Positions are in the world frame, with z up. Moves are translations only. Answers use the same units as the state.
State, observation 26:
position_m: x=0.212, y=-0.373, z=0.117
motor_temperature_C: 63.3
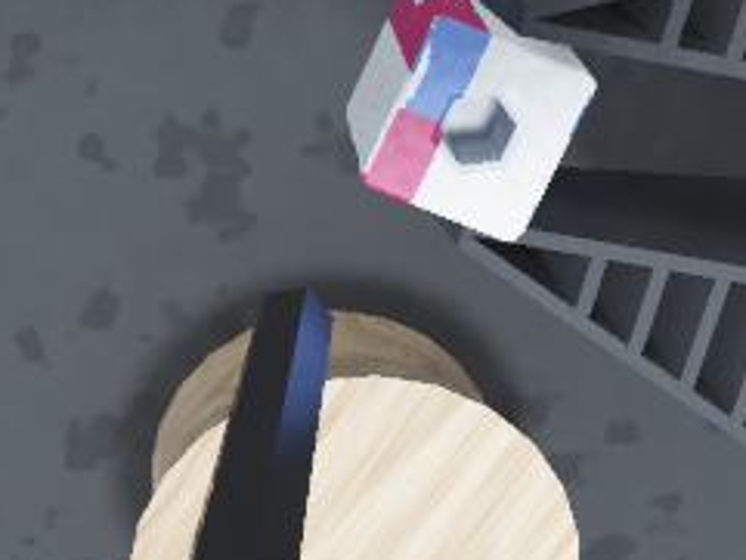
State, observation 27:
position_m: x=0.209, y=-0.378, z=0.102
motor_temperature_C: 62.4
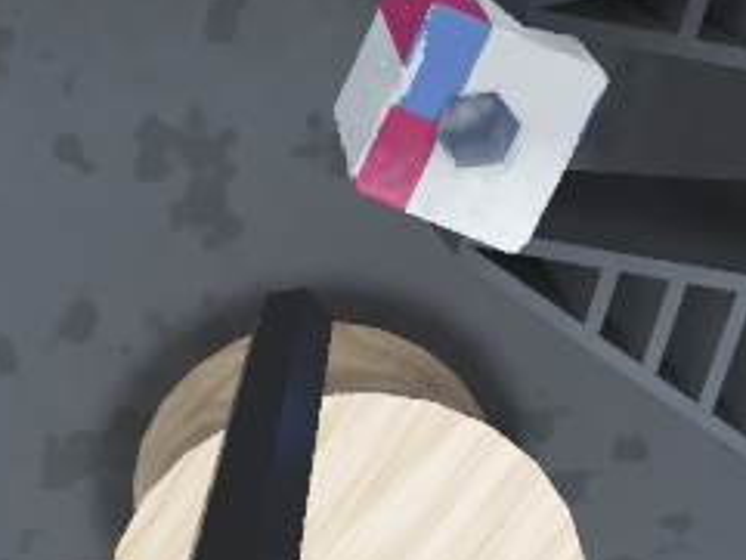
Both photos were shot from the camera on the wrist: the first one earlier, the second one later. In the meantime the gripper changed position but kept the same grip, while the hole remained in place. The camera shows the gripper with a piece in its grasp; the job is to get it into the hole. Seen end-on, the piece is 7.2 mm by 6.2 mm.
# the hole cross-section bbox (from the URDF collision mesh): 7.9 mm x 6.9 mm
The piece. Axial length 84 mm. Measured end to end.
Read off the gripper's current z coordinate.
0.102 m
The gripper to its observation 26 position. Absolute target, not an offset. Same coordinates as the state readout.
x=0.212, y=-0.373, z=0.117
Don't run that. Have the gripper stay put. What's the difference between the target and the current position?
x=0.000, y=0.000, z=0.000
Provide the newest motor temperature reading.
62.4 C
